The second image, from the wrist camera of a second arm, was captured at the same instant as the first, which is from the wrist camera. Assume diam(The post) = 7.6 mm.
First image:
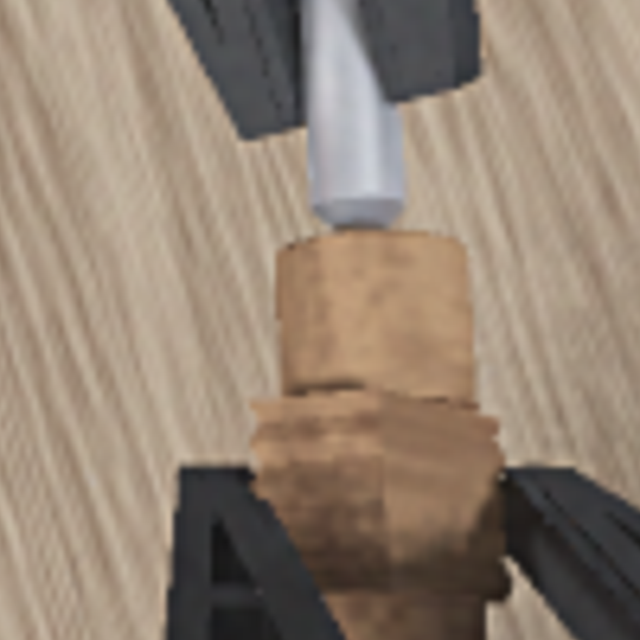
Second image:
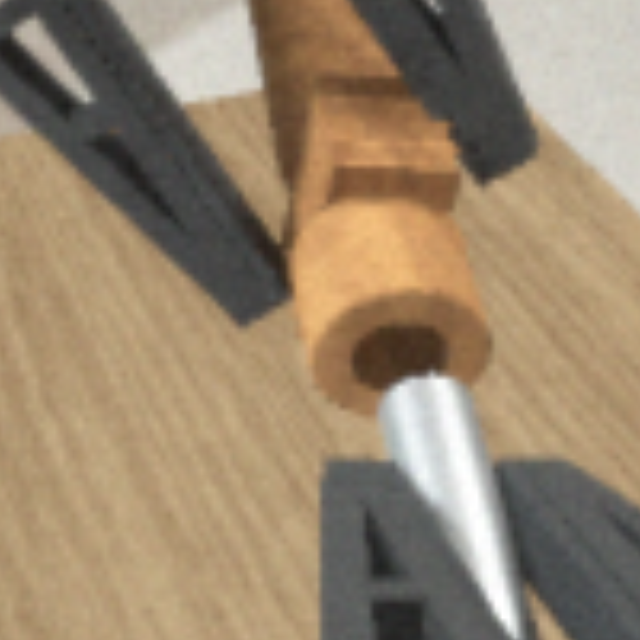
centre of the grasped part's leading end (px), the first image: (370, 251)
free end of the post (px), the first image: (360, 228)
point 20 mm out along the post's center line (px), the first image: (376, 475)
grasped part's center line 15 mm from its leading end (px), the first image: (380, 439)
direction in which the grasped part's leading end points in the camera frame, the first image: [0.02, -0.97, 0.25]
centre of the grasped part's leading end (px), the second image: (400, 358)
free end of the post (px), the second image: (421, 395)
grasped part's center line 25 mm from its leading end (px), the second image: (356, 170)
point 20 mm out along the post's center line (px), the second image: (381, 238)
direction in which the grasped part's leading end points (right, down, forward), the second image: [-0.04, 0.63, -0.78]
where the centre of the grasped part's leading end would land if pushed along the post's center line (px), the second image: (405, 379)
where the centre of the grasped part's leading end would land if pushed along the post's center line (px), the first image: (368, 220)
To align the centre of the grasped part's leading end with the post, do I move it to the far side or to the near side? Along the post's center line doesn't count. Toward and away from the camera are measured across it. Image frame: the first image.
far side
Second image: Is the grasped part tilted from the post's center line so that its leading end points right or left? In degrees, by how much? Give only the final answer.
1° left
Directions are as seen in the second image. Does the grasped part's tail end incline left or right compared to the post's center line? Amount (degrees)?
1° right
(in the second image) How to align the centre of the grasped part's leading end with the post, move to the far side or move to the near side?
far side
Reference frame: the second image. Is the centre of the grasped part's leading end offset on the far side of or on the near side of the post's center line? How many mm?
2.2 mm to the near side
